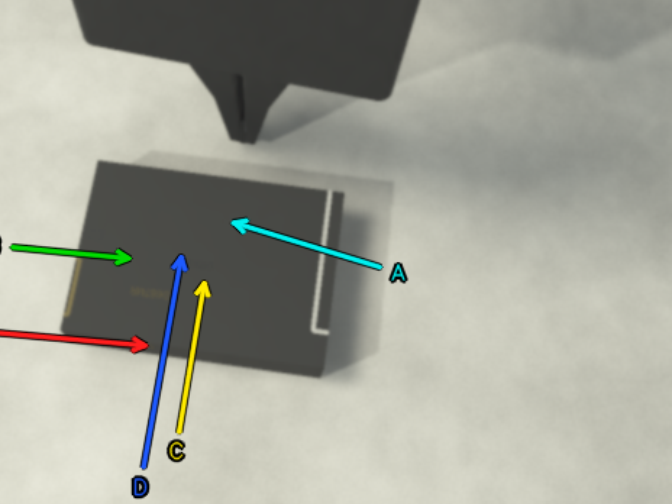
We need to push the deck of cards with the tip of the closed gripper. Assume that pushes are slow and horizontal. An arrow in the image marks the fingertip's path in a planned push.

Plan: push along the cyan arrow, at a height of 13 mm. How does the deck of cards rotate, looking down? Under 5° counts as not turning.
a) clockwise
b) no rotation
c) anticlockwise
c
